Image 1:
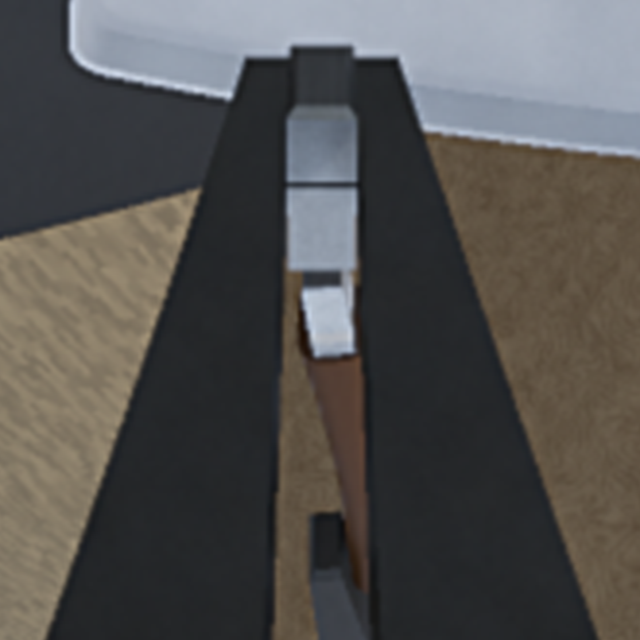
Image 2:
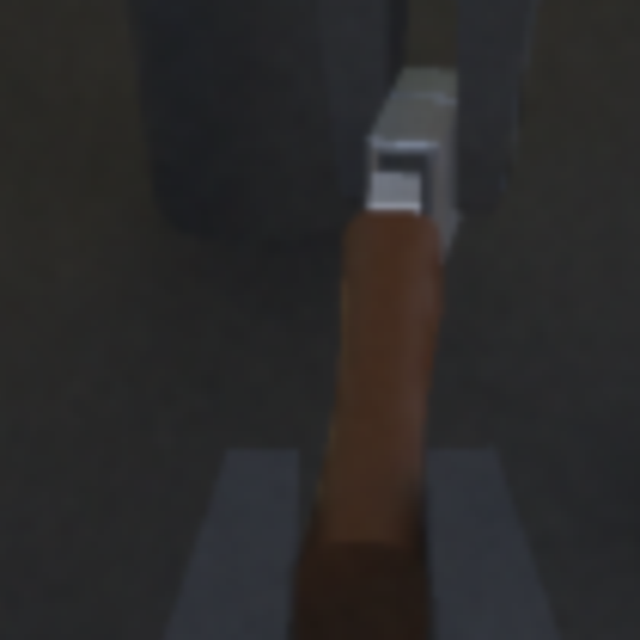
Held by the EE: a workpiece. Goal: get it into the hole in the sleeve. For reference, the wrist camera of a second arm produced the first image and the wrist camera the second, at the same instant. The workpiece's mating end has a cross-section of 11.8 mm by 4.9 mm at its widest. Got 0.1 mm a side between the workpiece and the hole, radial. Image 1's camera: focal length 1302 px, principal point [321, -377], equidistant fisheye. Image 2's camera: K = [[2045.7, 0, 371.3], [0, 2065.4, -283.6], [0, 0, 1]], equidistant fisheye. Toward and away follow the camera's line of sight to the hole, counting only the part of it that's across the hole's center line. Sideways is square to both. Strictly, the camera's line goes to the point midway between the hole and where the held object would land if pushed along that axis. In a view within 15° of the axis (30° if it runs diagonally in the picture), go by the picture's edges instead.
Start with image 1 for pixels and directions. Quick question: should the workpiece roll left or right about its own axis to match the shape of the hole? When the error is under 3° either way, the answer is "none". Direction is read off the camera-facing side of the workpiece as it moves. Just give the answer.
none

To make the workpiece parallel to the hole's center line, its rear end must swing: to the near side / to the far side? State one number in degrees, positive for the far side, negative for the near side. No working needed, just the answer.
-1
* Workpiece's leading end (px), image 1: [322, 257]
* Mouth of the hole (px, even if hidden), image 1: [321, 231]
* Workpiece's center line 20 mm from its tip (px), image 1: [342, 361]
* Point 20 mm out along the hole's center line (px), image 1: [321, 341]
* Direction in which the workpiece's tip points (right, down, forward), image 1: [-0.13, -0.96, -0.27]
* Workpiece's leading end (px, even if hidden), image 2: [397, 225]
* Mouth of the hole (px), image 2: [404, 208]
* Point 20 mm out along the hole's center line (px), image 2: [369, 290]
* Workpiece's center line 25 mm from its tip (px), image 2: [387, 339]
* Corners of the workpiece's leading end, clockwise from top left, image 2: [374, 173], [420, 174], [419, 275], [373, 274]
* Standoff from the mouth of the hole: 4 mm
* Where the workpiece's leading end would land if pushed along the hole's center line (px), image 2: [404, 208]
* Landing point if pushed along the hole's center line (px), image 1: [322, 231]
